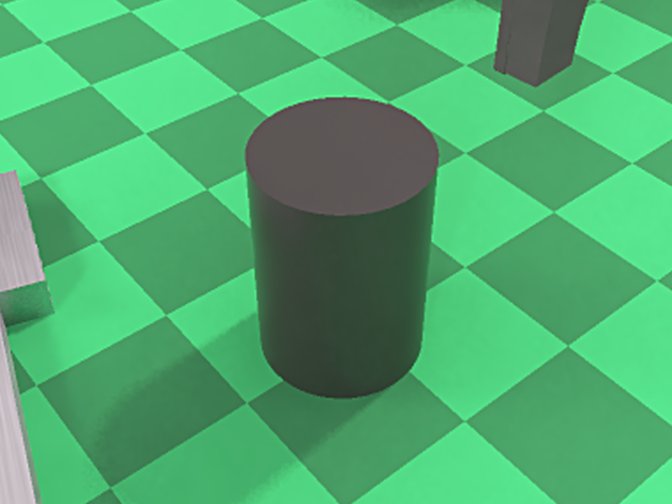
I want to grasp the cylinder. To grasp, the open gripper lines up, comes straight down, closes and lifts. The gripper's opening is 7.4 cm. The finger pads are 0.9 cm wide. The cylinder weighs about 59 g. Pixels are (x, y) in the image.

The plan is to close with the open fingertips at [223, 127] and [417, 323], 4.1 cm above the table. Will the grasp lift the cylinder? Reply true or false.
true
